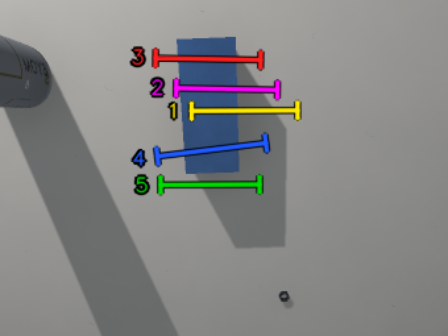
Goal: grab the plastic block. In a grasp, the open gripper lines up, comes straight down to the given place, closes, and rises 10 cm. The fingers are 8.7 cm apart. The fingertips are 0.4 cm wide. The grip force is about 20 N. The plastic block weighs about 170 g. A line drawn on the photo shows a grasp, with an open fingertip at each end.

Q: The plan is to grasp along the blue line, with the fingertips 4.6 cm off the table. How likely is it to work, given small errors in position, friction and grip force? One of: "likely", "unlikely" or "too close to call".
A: unlikely
